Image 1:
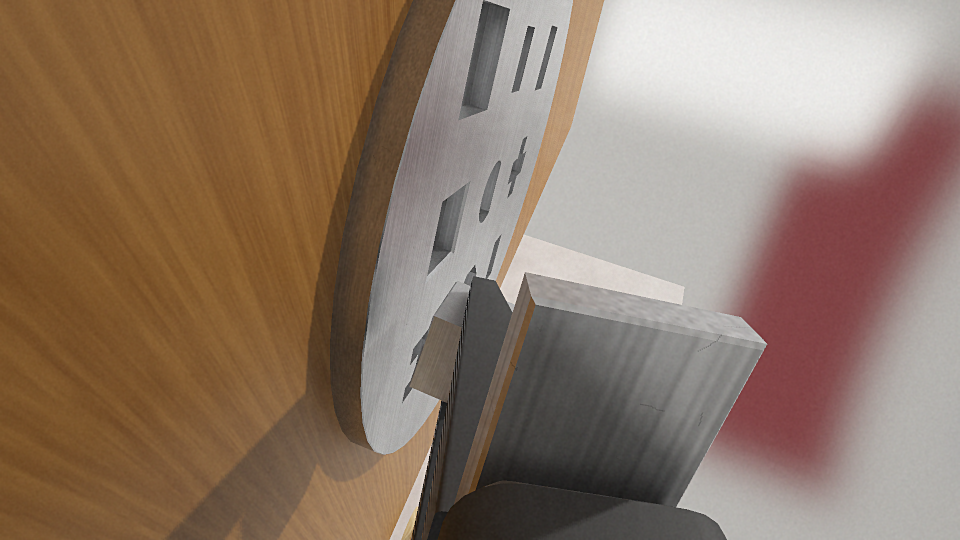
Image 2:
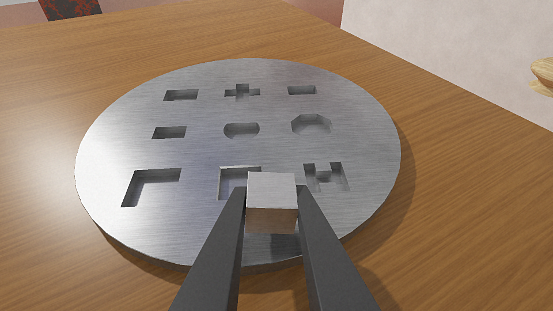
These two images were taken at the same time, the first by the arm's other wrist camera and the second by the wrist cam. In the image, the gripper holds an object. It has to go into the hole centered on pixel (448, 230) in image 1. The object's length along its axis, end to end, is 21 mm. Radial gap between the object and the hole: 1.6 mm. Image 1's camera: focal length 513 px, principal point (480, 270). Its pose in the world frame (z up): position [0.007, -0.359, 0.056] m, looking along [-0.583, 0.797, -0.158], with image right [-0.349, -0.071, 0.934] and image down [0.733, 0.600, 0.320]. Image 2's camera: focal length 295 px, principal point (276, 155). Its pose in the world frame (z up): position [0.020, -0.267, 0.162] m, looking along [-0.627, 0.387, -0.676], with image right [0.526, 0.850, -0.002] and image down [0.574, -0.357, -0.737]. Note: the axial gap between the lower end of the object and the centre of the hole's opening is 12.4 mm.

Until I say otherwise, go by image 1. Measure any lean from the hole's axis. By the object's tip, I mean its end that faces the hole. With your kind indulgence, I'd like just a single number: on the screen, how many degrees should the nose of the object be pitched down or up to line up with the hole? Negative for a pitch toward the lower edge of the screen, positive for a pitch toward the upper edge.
-3°
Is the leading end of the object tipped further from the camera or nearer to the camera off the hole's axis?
Nearer
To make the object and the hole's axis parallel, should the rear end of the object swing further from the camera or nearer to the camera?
Nearer
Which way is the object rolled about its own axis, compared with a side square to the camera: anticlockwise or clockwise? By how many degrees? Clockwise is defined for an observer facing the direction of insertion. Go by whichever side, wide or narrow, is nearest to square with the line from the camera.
Anticlockwise, 33°
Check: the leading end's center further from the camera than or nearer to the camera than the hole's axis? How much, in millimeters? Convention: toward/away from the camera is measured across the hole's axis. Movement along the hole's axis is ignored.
Nearer, 25.5 mm
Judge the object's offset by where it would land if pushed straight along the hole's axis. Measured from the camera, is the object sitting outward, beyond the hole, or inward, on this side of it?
Inward
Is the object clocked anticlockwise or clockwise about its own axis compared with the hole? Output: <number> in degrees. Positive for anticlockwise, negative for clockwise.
-2
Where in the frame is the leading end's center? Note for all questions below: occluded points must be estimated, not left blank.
(433, 331)
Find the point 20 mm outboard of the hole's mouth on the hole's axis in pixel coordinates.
(499, 247)
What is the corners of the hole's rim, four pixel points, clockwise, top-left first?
(442, 204), (469, 184), (453, 252), (427, 280)
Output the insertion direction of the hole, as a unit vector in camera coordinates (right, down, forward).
[-0.93, -0.32, 0.16]
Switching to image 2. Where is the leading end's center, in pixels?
(269, 214)
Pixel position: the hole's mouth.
(240, 181)
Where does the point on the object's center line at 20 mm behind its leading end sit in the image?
(271, 190)
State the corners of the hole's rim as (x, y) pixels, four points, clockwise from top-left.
(220, 167), (261, 165), (262, 196), (217, 199)
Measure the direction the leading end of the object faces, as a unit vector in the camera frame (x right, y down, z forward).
[-0.09, 0.78, 0.62]
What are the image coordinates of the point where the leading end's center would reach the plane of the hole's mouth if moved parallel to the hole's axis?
(269, 227)
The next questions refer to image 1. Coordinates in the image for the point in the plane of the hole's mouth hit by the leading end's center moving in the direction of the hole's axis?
(397, 317)
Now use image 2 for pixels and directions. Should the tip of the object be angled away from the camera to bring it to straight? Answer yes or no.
yes
